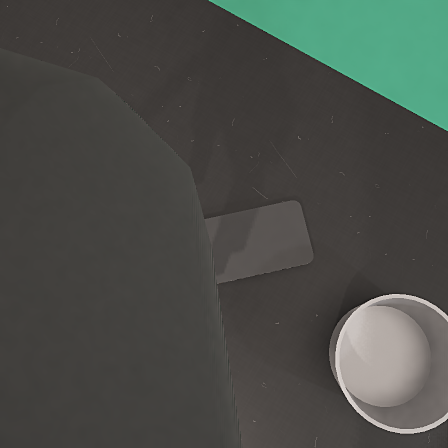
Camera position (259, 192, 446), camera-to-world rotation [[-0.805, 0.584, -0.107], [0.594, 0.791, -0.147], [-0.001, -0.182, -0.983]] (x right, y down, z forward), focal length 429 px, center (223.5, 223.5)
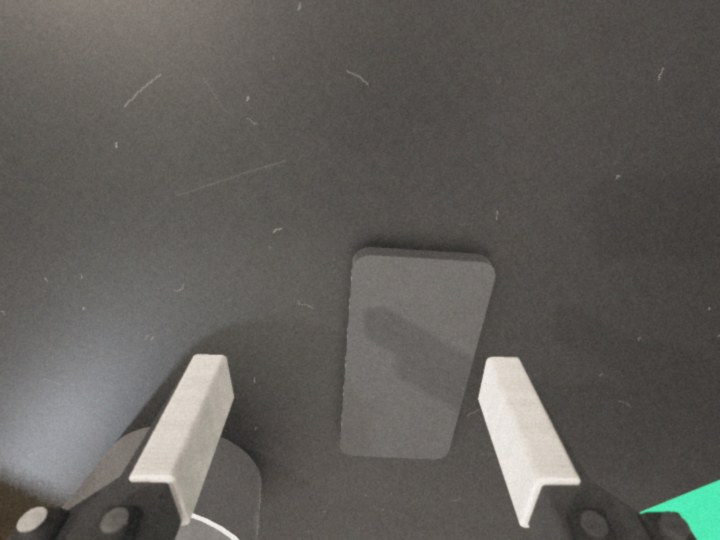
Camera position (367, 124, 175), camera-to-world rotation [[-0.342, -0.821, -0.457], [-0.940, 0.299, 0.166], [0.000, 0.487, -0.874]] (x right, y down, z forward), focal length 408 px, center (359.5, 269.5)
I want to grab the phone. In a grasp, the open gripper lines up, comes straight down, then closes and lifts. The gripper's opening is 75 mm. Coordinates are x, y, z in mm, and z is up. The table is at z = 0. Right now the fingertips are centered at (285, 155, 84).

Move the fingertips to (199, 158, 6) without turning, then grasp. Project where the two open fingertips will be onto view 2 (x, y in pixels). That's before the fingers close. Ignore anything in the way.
(339, 385) and (471, 386)

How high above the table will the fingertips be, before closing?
6 mm

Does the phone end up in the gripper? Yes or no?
Yes
